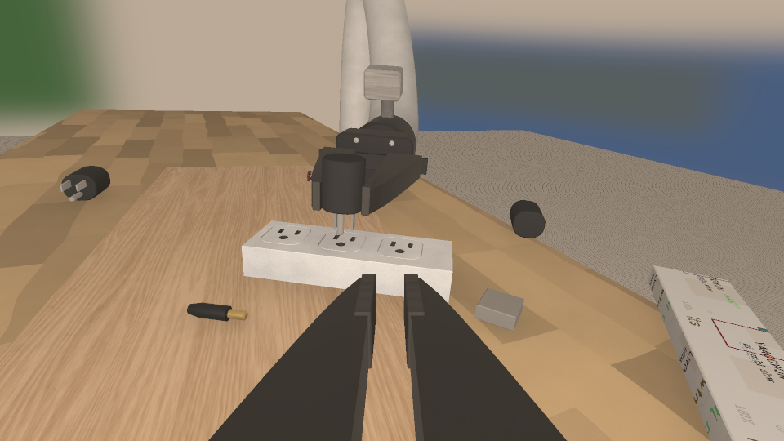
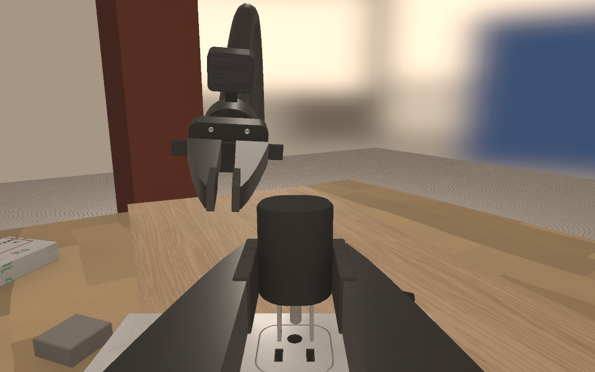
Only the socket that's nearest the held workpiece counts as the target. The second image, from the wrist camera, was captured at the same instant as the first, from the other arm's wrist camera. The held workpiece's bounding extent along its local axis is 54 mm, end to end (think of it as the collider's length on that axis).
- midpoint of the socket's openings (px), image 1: (342, 240)
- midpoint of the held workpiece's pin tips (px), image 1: (342, 231)
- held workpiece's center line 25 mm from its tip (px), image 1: (343, 198)
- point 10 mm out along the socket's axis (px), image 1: (343, 228)
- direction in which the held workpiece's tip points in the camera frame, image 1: [-0.07, 0.93, 0.37]
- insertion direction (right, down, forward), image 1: [-0.06, 0.93, 0.37]
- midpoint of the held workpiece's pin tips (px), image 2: (295, 329)
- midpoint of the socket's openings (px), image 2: (294, 347)
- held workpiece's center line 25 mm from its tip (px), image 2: (295, 273)
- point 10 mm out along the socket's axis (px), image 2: (294, 325)
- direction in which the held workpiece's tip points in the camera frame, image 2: [0.00, 0.98, 0.22]
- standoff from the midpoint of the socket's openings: 7.9 mm
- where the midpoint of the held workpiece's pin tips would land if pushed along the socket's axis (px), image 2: (295, 346)
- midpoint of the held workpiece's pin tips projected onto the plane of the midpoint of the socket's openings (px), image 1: (342, 240)

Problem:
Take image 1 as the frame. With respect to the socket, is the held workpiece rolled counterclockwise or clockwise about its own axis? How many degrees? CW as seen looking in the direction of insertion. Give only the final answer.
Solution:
0°

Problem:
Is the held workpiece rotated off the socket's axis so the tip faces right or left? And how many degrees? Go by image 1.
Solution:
0°
